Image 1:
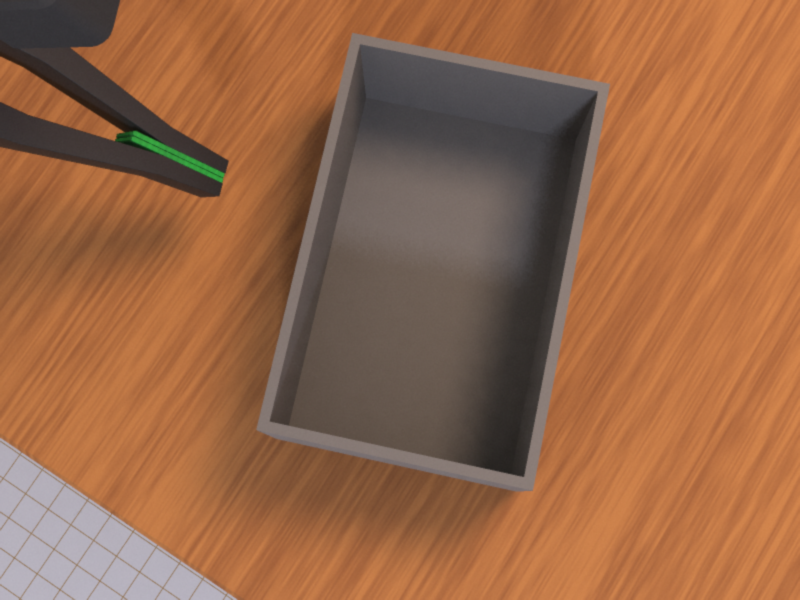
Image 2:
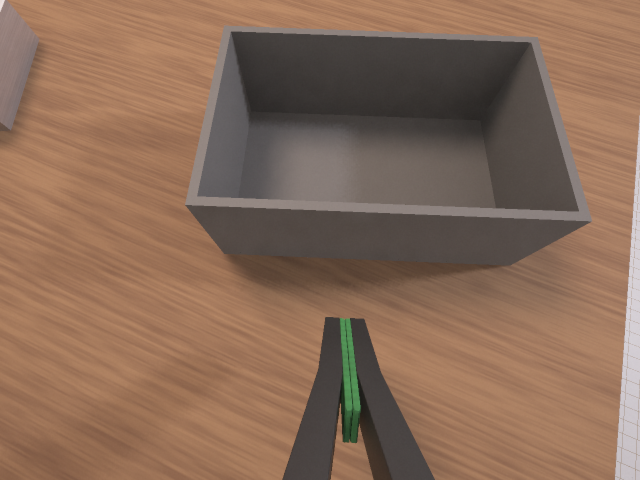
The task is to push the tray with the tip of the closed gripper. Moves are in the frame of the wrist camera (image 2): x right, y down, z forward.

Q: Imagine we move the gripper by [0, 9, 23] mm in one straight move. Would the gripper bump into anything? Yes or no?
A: No

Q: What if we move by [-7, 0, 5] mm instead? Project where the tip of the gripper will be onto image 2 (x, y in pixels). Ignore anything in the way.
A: [325, 327]

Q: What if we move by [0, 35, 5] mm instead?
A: [343, 413]
